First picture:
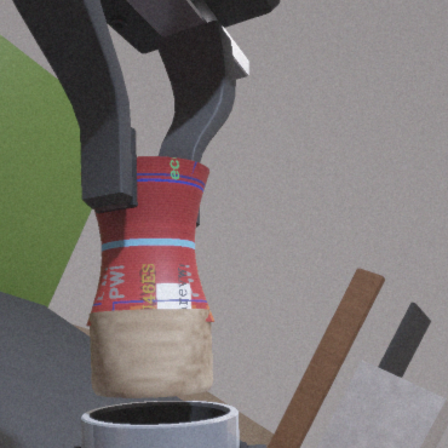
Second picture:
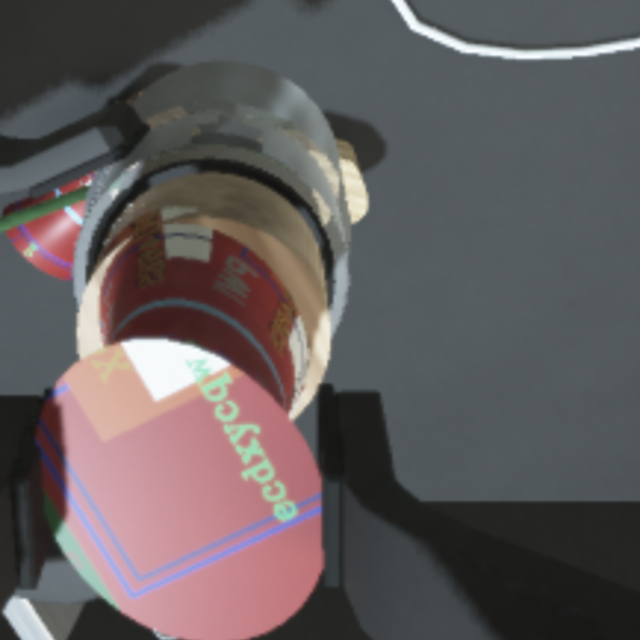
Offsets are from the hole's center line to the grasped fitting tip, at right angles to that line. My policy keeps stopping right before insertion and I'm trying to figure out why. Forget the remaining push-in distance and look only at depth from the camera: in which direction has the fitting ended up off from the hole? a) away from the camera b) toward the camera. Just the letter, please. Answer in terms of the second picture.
b
